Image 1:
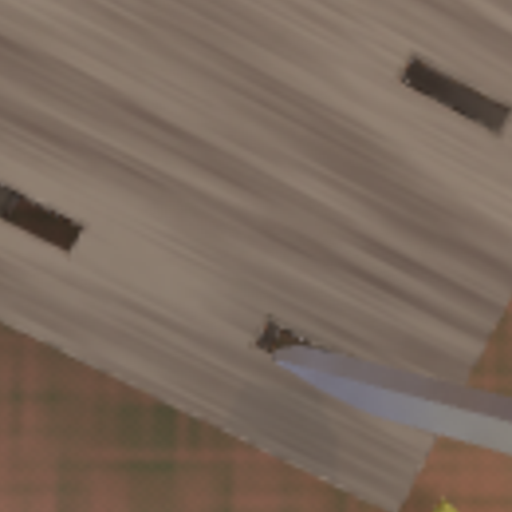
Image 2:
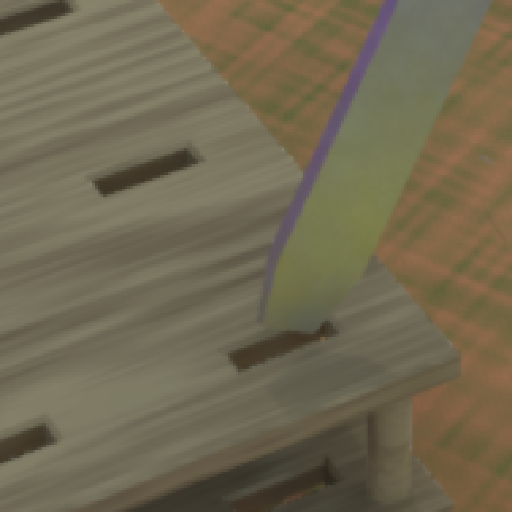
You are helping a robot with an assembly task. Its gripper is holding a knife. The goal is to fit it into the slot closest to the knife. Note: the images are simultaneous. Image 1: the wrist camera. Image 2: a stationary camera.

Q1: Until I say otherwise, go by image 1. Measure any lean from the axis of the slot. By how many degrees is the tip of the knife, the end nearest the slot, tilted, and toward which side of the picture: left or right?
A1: 30° to the left
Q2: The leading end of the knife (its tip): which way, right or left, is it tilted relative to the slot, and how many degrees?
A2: Left, 30°
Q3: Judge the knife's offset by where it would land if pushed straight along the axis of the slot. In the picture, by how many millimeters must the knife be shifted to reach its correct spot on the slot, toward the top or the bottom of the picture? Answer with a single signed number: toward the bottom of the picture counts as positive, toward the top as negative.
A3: -1.3 mm
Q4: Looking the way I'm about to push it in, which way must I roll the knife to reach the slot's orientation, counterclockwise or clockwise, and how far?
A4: Counterclockwise, 3°.
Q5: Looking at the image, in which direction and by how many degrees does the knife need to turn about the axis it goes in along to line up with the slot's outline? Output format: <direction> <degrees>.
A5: counterclockwise 3
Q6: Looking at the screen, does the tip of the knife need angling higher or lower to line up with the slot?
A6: Lower
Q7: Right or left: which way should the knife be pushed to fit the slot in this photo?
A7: It should be pushed to the right.
